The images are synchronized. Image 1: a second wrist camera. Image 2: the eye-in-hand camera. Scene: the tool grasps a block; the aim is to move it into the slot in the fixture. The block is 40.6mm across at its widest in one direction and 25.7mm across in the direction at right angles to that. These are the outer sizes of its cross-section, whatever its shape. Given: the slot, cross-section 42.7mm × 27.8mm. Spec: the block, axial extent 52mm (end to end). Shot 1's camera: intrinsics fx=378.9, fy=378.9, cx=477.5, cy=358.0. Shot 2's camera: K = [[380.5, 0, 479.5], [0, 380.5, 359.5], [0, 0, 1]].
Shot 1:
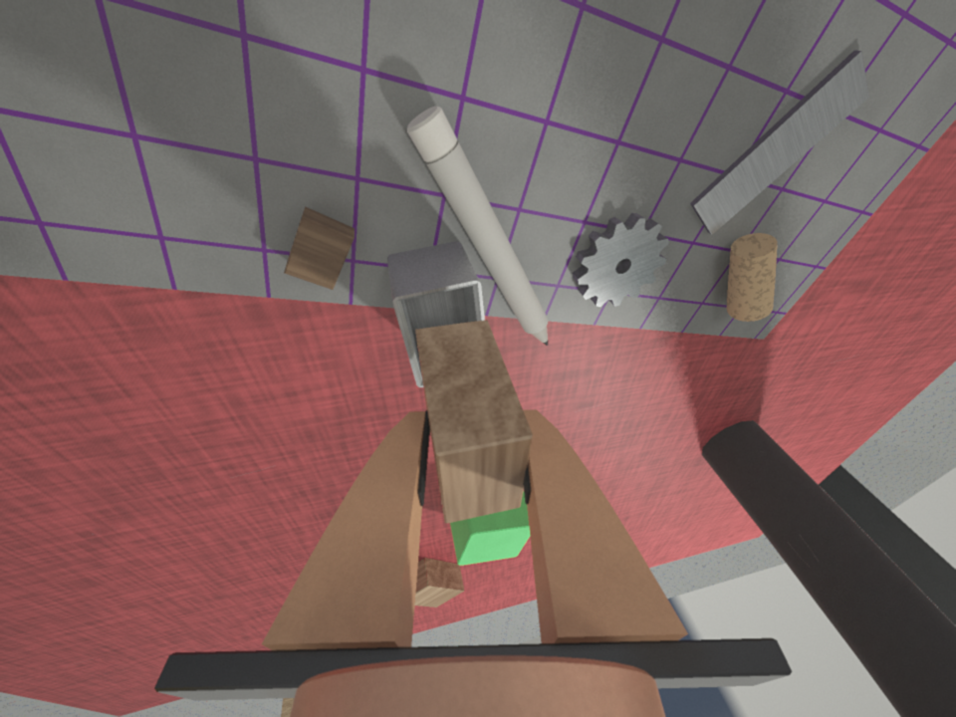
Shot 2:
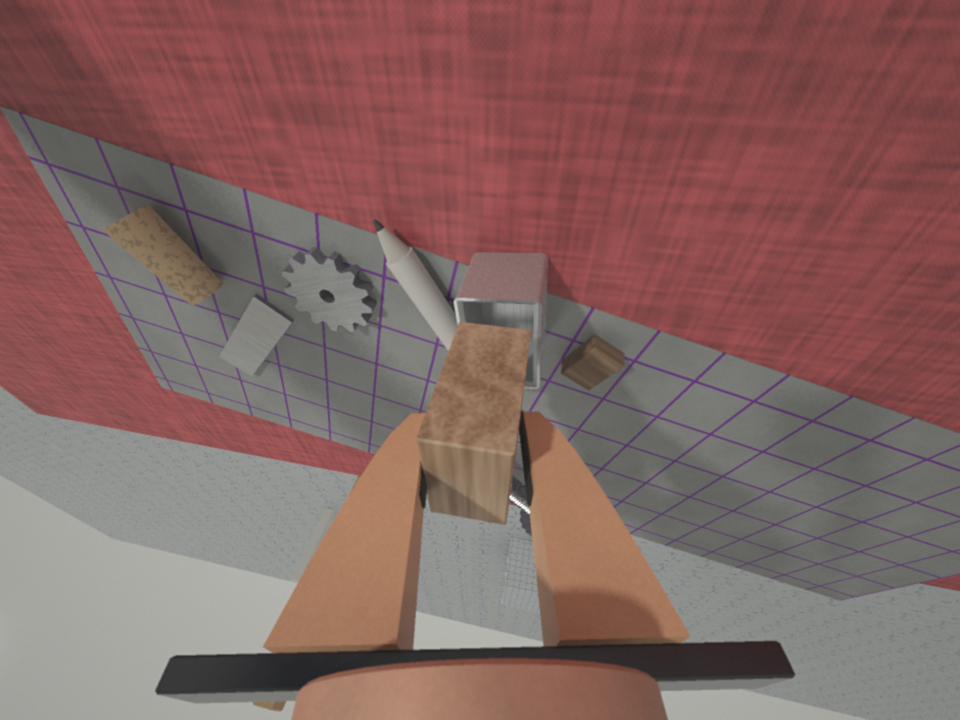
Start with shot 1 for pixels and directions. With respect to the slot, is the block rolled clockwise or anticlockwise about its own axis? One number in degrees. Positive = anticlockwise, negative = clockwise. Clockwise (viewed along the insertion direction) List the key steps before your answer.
Across its leading end, its midline runs from (422, 369) to (484, 360)
Matched to the slot, that would run from (423, 371) to (484, 357)
So it's rolled about 5° clockwise
Answer: -5

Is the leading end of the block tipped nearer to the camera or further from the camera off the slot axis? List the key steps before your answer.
If it were straight, the block would be seen about 43° from end-on
It's seen about 45° from end-on
Its rear end leans 45 - 43 = 2° further from the camera, so its leading end points nearer to the camera
Answer: nearer

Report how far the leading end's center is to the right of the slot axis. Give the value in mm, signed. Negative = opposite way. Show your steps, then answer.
Leading end at (453, 364), slot at (446, 339)
Gap along the axis ≈ 13.7 mm
Pushed straight in, it lands at (447, 343)
Its miss has a component of 0.2 px to the right
Scale that way ≈ 2.42 px/mm
Offset = 0.2 / 2.42 = 0.1 mm
Answer: 0.1

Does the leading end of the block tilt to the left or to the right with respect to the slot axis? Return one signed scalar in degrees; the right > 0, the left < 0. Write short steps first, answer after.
Leading end at (453, 364)
50 mm back along its center line: (483, 479)
If it were straight, that would be at (485, 475)
The difference has a component of 3.5 px to the left
At about 3.4 px/mm, that's 3.5 / 3.4 = 1.0 mm
Its rear end leans asin(1.0 / 50) = 1° that way, so its leading end points to the right
Answer: 1

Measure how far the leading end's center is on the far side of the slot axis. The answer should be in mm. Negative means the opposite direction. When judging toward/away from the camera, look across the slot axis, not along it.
2.3

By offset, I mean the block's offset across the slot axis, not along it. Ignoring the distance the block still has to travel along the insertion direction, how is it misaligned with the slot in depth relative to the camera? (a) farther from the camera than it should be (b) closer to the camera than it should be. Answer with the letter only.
a

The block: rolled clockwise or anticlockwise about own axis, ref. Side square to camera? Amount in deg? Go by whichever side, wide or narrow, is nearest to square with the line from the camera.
clockwise, 8 degrees
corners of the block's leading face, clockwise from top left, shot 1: (417, 329), (485, 320), (483, 393), (427, 402)
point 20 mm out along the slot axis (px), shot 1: (455, 371)
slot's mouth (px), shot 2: (499, 347)
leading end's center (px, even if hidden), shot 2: (493, 366)
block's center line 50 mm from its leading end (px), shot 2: (467, 481)
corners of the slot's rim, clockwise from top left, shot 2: (461, 304), (533, 307), (533, 384), (473, 379)
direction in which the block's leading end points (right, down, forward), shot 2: [0.18, -0.67, 0.72]
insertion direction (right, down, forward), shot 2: [0.19, -0.69, 0.70]
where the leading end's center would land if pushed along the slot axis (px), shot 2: (499, 343)
